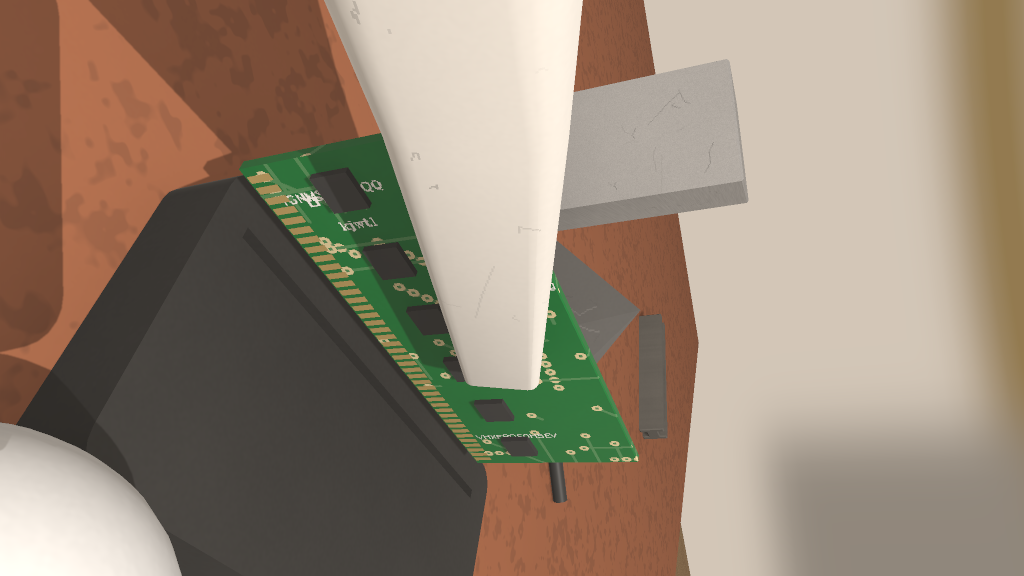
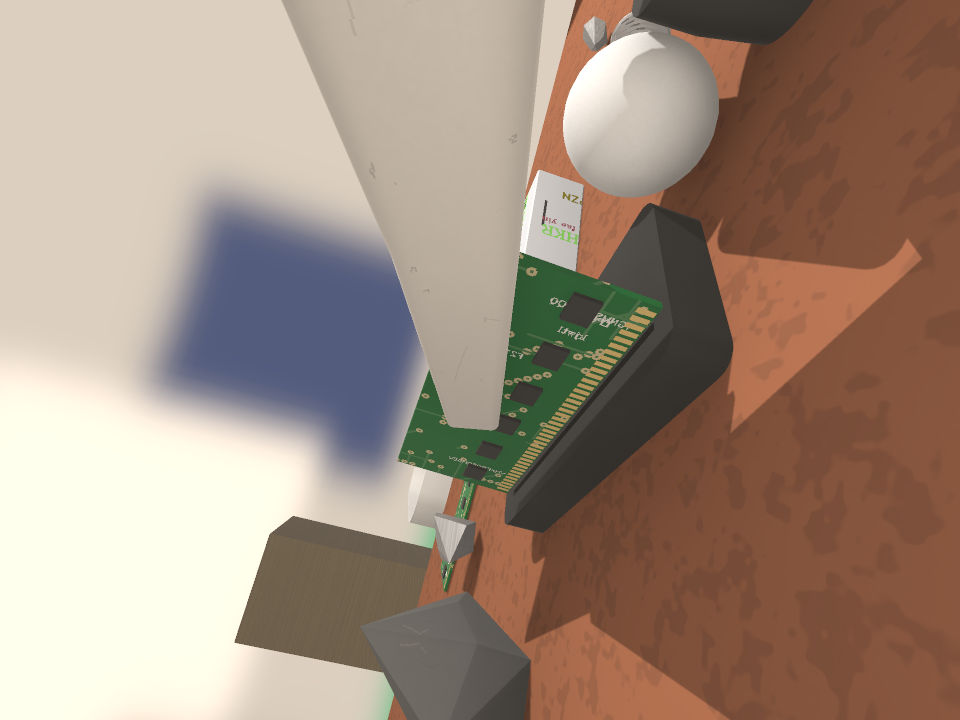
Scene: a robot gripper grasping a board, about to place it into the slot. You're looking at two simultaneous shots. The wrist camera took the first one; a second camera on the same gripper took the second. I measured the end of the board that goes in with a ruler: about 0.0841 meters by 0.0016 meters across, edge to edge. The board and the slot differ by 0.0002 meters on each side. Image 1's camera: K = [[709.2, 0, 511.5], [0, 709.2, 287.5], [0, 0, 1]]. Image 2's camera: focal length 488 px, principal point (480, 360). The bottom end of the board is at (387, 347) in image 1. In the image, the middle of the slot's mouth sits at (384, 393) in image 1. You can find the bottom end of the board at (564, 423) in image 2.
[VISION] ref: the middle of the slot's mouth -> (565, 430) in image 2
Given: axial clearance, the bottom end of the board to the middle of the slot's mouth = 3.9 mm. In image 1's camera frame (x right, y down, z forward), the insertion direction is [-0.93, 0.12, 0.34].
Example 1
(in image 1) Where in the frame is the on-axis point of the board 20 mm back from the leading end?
(492, 339)

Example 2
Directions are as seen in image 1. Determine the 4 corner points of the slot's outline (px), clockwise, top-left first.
(254, 235), (469, 486), (467, 495), (249, 245)

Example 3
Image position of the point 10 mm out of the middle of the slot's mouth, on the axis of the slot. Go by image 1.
(433, 389)

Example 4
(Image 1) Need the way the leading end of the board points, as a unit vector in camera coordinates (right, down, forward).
[-0.93, 0.10, 0.37]

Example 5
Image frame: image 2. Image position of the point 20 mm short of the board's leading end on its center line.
(486, 398)

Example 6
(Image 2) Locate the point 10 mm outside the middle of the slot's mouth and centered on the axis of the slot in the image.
(529, 420)

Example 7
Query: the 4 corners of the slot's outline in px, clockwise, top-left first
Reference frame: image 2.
(648, 327), (649, 334), (514, 494), (515, 488)

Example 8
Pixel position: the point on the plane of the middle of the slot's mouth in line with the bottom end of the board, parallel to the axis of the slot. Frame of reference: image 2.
(579, 427)

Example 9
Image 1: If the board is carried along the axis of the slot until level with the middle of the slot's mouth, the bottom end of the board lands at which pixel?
(367, 349)

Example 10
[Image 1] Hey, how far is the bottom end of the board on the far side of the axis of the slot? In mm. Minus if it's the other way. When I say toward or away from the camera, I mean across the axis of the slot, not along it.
-5

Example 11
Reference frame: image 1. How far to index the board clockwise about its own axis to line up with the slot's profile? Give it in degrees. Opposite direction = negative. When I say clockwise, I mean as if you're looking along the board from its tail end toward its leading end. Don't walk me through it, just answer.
0

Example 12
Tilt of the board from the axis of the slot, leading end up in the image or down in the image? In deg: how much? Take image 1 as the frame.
1° up

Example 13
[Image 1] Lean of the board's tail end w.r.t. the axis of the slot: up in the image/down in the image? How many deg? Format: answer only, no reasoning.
1° down

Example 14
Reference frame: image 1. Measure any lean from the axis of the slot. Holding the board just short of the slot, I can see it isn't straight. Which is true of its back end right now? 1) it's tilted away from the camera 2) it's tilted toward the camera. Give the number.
2

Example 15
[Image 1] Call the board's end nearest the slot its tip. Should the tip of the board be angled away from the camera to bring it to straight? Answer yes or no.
no

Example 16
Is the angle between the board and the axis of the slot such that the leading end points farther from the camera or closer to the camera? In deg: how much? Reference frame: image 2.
1° closer

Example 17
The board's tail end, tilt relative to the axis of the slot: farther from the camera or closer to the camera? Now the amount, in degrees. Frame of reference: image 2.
1° farther
